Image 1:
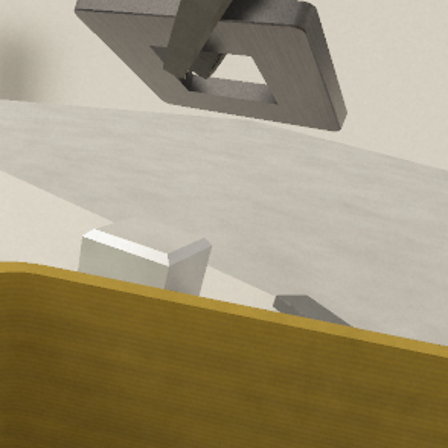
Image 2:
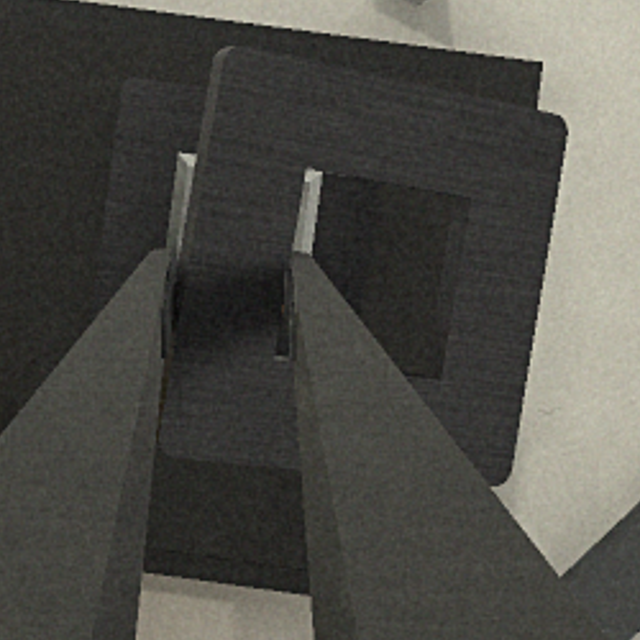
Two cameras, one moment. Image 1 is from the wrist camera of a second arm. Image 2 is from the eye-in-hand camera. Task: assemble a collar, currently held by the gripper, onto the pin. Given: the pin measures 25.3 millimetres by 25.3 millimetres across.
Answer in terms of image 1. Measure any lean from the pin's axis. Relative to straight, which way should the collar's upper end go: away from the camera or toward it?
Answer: Its upper end should go toward the camera.
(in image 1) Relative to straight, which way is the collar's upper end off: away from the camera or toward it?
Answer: Its upper end is off away from the camera.
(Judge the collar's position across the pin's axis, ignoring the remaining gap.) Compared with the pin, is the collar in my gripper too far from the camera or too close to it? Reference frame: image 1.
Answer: It's too far from the camera.
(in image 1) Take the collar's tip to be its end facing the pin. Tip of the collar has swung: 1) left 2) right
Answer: 1
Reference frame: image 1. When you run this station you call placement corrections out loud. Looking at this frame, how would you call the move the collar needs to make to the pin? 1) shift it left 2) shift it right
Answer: 1
